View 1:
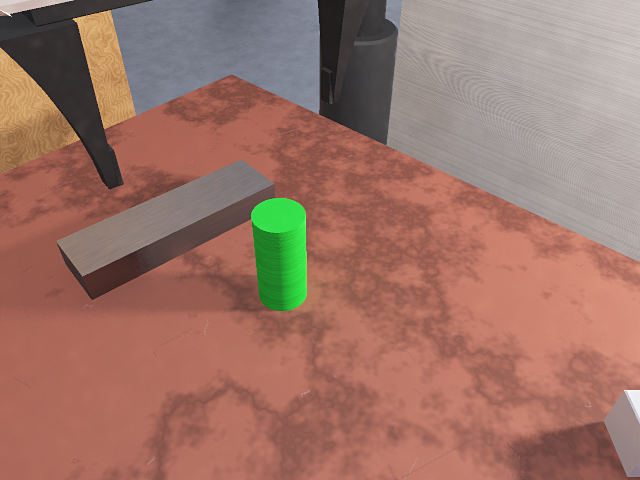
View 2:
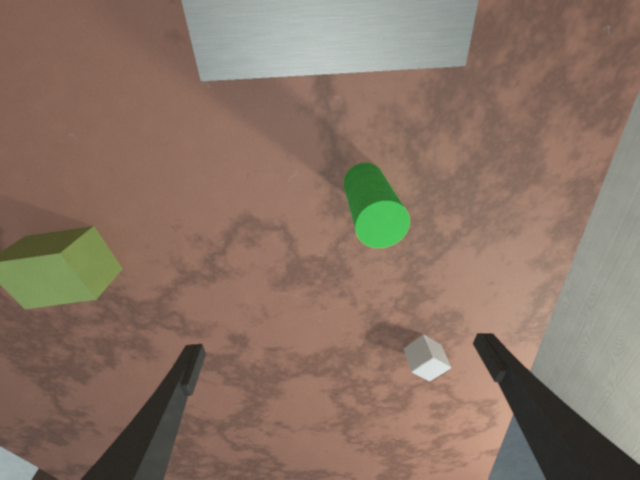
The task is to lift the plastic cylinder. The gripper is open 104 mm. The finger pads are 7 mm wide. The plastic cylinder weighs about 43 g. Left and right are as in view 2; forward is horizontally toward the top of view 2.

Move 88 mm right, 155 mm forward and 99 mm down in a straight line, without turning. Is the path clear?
Yes.
